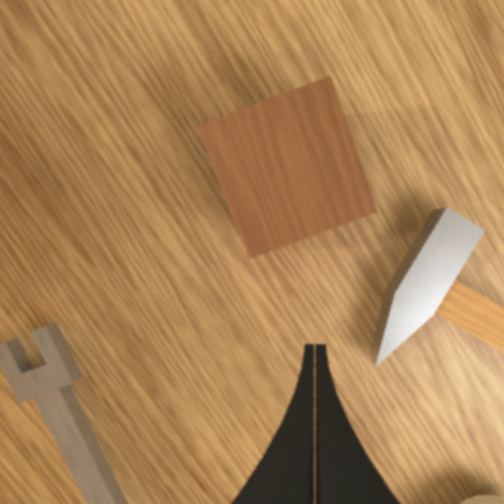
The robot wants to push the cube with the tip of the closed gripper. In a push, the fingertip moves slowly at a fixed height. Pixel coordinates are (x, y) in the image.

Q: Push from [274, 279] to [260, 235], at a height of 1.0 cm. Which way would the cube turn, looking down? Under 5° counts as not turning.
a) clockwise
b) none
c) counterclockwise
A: a

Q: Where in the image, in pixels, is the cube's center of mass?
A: [293, 178]
